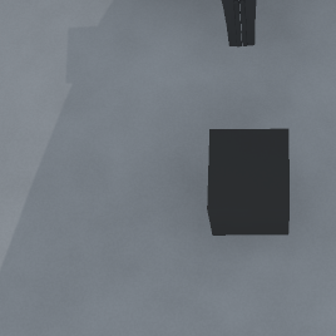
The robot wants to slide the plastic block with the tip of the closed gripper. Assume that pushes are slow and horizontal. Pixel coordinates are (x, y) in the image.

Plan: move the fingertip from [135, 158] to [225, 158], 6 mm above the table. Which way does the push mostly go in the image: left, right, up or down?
right

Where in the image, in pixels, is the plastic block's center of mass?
[249, 183]

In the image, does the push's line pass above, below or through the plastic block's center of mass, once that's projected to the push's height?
Above it

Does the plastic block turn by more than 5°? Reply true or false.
true
